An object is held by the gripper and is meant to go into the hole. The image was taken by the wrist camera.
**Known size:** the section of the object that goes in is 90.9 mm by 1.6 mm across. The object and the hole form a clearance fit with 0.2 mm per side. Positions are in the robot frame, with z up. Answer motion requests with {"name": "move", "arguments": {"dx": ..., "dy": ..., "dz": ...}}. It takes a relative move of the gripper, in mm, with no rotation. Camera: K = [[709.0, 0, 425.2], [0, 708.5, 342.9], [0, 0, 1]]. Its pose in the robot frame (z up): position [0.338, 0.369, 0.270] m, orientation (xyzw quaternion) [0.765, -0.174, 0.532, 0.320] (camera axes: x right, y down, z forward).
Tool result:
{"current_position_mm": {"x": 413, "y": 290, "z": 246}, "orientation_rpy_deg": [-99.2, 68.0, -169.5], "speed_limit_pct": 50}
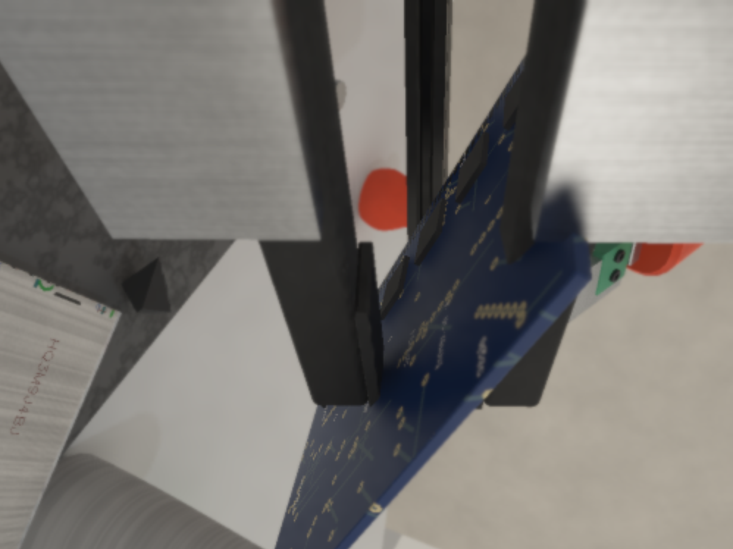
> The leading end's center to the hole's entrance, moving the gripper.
{"name": "move", "arguments": {"dx": 11, "dy": -6, "dz": -4}}
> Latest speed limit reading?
50%
